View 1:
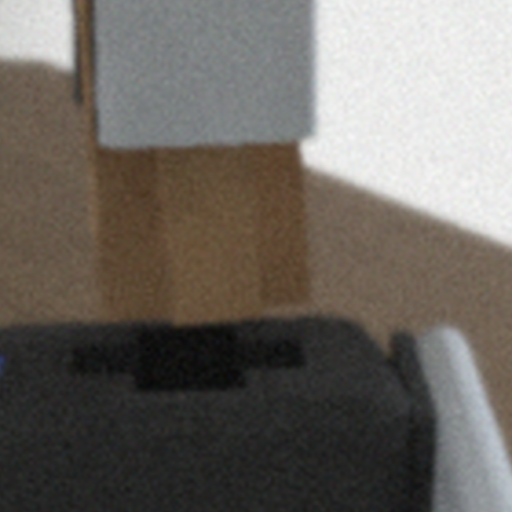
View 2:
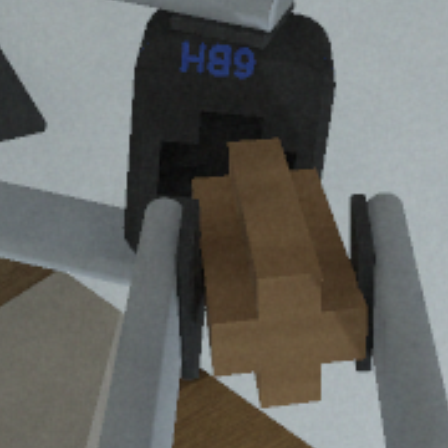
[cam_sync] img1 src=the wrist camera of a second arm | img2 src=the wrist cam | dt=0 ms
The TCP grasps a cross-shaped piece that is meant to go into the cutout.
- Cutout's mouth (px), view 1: (188, 356)
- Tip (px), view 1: (203, 307)
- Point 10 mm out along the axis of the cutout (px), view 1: (186, 249)
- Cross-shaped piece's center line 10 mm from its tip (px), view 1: (196, 201)
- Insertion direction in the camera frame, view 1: [0.01, 0.99, 0.15]
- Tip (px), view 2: (255, 195)
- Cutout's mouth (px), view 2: (226, 173)
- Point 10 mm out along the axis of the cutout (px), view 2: (223, 206)
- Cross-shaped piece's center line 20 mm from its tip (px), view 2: (271, 264)
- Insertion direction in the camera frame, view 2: [-0.09, -0.40, 0.91]
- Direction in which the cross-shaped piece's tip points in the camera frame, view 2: [-0.22, -0.37, 0.90]
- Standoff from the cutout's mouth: 3 mm
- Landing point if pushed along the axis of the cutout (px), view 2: (255, 185)
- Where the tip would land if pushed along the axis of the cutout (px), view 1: (203, 341)
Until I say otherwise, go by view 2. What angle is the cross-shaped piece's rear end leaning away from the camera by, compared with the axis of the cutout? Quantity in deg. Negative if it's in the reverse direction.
-2.1
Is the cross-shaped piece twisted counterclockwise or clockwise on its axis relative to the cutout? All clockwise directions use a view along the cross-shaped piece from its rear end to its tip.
Counterclockwise
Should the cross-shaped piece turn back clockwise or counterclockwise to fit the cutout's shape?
clockwise
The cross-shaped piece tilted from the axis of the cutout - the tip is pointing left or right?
Left
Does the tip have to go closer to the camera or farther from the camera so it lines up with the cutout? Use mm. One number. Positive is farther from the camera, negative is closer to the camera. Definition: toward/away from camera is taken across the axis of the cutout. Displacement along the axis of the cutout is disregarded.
-2
